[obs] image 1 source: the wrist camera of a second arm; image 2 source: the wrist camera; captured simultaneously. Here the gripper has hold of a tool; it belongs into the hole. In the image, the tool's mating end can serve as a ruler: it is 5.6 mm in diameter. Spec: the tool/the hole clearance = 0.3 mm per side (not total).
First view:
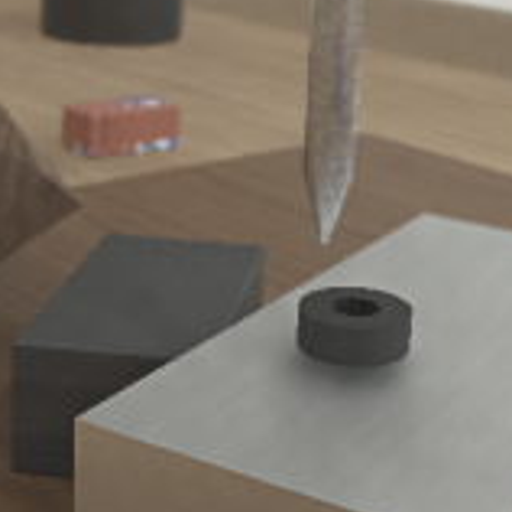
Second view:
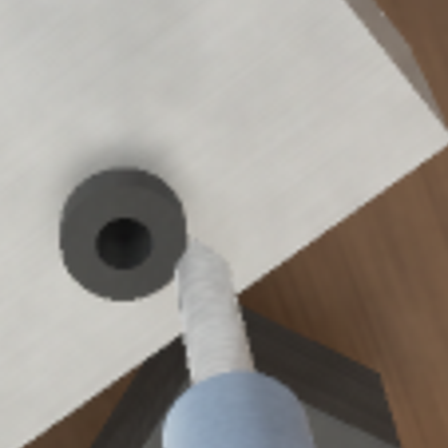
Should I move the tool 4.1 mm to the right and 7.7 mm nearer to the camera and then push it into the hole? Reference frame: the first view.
No. That move goes the wrong way. Swing the tool's back end 3 deg further from the camera, pivoting on its leading end. Move the tool 4.1 mm to the right and 7.7 mm further from the camera. Then push it straight in.
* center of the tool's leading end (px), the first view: (324, 241)
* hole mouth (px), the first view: (355, 306)
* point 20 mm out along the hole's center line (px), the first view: (366, 145)
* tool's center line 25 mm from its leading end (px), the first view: (335, 22)
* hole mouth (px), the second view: (124, 244)
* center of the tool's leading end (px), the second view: (195, 242)
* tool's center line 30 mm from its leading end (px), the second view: (223, 378)
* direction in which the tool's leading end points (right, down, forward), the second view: [-0.08, -0.30, 0.95]
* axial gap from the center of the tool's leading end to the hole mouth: 10.4 mm
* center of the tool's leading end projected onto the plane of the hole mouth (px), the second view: (189, 199)
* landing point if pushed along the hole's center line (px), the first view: (318, 328)
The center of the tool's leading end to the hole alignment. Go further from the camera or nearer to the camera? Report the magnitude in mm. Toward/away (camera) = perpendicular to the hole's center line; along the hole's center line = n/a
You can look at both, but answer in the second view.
further, 4.5 mm
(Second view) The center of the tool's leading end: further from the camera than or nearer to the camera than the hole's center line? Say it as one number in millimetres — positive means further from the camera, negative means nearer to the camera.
-4.5
